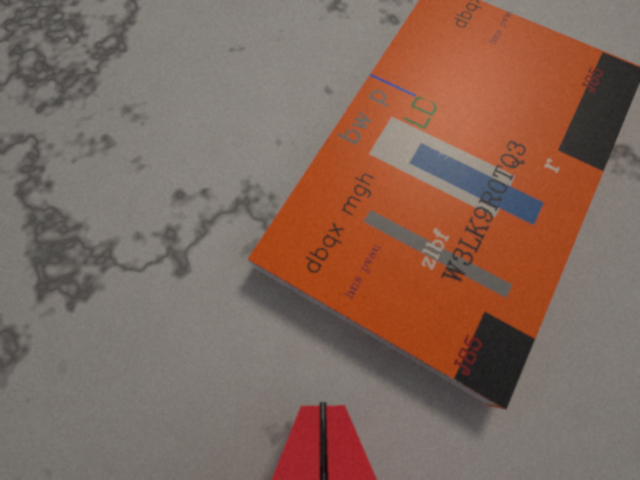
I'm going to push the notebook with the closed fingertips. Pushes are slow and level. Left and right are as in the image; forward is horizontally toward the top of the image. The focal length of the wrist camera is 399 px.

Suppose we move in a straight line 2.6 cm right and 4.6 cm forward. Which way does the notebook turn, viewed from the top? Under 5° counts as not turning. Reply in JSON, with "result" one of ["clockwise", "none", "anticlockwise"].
{"result": "none"}
